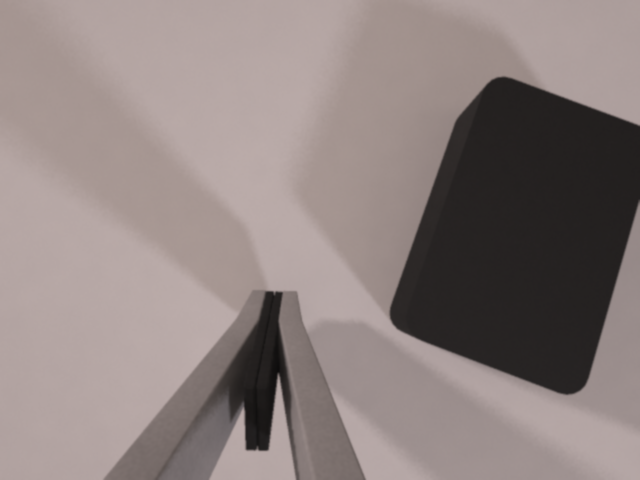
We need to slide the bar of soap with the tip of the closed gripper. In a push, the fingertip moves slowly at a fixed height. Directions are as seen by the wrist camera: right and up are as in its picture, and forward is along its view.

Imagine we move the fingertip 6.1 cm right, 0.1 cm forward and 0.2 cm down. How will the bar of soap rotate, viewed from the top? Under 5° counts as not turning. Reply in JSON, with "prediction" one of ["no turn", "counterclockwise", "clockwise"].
{"prediction": "counterclockwise"}
